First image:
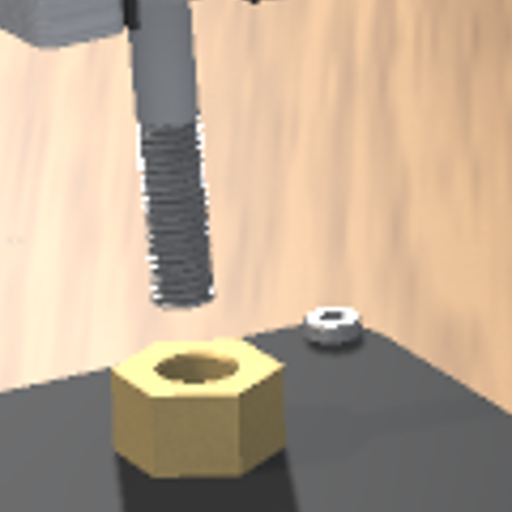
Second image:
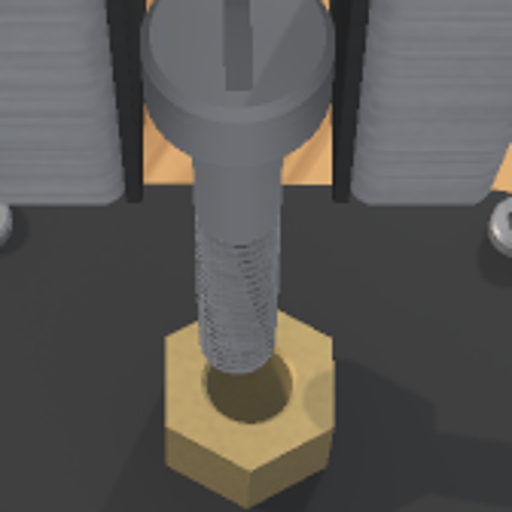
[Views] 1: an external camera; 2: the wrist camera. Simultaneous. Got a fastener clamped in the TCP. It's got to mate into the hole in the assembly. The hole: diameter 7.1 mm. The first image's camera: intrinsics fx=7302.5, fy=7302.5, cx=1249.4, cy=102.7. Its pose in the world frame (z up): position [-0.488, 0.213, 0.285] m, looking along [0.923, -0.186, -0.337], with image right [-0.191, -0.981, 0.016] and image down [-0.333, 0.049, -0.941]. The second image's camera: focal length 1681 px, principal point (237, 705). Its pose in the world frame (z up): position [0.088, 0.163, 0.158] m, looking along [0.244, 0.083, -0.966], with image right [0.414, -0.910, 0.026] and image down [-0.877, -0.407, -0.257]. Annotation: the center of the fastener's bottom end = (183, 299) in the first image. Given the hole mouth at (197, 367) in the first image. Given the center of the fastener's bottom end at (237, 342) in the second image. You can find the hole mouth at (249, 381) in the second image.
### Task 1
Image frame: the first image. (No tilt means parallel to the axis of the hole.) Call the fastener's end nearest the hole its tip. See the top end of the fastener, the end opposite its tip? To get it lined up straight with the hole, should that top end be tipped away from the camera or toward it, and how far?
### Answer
Toward the camera, 2.1 degrees.
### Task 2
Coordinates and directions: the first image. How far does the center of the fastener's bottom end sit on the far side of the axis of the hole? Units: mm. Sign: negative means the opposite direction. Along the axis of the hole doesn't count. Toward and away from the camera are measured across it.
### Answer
-0.5
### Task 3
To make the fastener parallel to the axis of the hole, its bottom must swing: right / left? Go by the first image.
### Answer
left
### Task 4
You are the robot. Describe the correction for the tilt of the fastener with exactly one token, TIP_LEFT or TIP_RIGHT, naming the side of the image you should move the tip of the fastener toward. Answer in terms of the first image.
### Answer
TIP_LEFT
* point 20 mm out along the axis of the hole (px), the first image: (190, 164)
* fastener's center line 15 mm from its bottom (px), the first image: (170, 144)
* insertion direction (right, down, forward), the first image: [-0.02, 0.94, 0.34]
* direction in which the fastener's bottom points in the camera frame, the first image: [0.04, 0.95, 0.31]
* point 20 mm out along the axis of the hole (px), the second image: (259, 255)
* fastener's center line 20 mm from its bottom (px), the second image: (237, 186)
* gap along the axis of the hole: 7.0 mm
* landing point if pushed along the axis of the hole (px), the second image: (235, 382)
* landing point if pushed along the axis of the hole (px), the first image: (186, 370)
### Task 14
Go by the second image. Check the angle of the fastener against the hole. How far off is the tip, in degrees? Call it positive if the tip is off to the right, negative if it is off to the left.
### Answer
+1.7°
